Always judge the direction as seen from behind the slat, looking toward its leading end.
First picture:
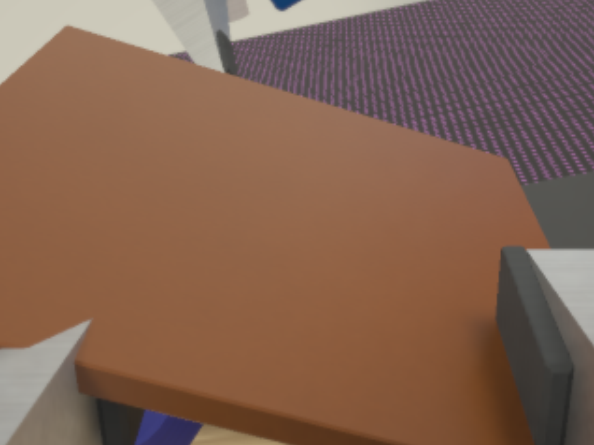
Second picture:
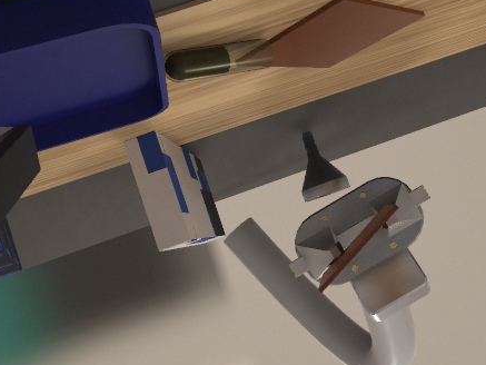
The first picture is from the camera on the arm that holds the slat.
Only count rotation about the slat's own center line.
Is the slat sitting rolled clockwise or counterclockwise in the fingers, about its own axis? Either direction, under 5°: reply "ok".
Clockwise

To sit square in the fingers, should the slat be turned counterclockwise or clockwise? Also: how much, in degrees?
Counterclockwise, 17°
